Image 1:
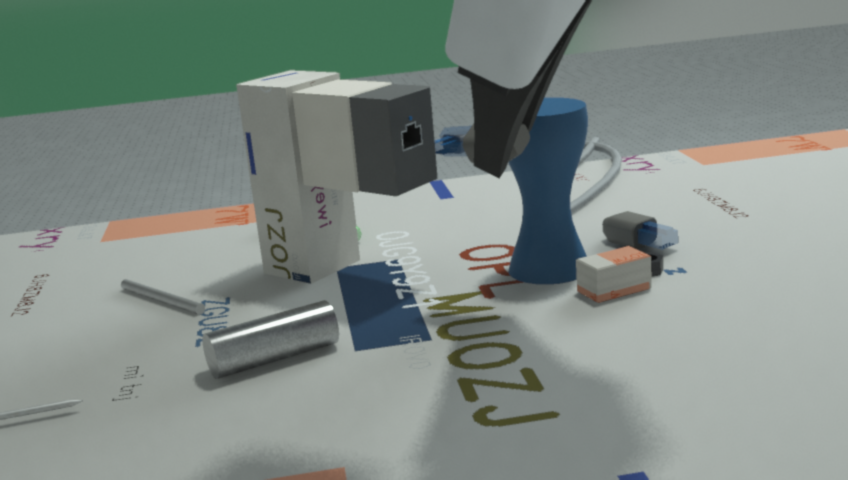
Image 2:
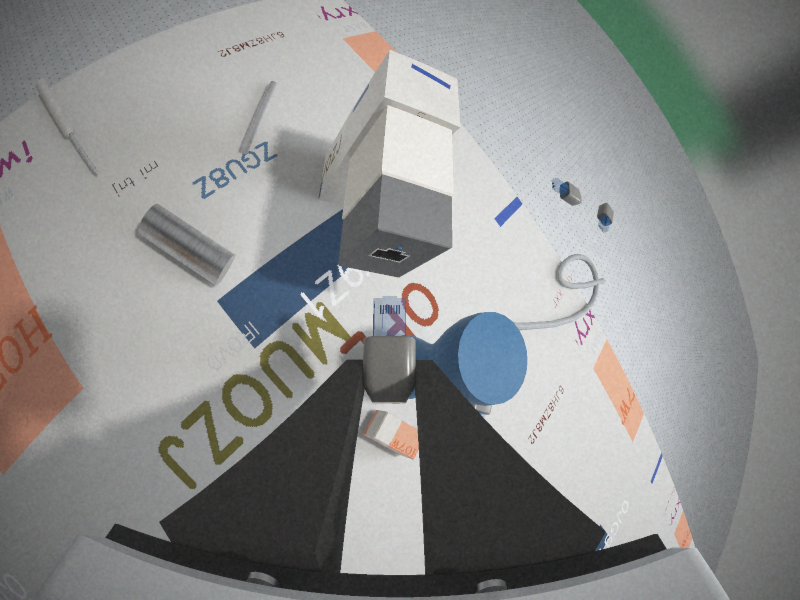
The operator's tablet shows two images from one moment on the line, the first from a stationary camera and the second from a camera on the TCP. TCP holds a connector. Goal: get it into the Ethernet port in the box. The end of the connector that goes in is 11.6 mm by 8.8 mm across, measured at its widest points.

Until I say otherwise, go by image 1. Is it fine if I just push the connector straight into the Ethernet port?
No. Swing the connector's rear end 6° down in the image, pivoting on its tip. Roll it 27° clockwise, as seen from its rear end. Move the connector 2 mm towards the camera. Then push it straight in.
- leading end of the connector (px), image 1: (446, 141)
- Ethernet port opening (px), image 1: (411, 137)
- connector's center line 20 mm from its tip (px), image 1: (485, 140)
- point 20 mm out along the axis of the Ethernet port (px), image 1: (449, 141)
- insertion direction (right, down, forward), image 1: [-0.79, -0.14, 0.60]
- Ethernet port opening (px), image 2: (389, 255)
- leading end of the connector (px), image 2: (389, 300)
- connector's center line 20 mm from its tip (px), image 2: (389, 353)
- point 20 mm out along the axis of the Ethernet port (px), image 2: (386, 306)
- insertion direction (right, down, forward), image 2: [0.05, -0.97, 0.25]
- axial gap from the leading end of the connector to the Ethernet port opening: 17 mm
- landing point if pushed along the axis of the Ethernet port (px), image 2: (392, 257)
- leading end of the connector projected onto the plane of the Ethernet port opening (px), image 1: (414, 138)
